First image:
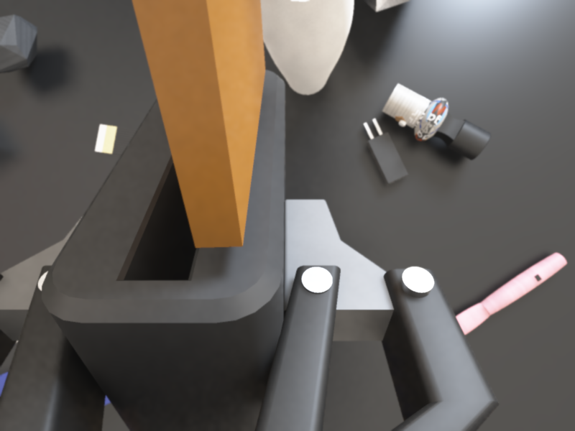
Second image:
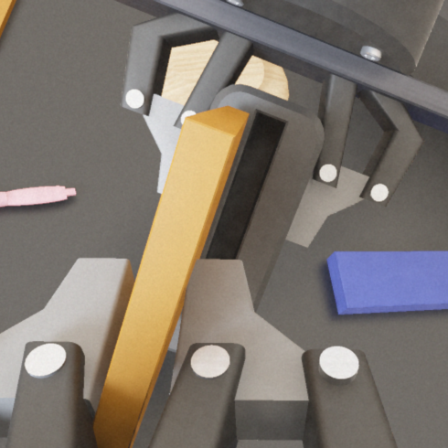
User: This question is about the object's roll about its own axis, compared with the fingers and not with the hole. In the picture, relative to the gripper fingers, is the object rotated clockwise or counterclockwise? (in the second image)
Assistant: It's rotated clockwise.
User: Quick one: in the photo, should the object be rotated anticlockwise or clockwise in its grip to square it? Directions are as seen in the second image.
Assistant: It should be rotated anticlockwise in its grip.
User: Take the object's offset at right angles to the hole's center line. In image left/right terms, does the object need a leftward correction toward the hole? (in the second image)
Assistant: No
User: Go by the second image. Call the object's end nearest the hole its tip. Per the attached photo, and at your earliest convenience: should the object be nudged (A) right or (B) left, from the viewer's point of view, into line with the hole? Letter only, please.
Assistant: A
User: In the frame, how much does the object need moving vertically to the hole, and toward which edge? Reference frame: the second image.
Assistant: 2.8 mm, toward the bottom edge
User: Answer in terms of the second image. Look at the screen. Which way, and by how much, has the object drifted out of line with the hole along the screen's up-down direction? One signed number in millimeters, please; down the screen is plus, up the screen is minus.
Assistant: -2.8 mm
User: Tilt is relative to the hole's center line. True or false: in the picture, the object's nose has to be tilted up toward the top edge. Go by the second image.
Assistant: False
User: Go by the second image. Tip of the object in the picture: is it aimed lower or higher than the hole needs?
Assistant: higher
